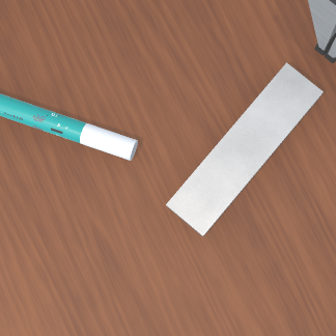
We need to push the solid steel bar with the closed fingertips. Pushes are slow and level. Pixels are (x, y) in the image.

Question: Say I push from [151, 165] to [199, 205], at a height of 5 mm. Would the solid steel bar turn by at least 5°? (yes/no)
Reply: yes
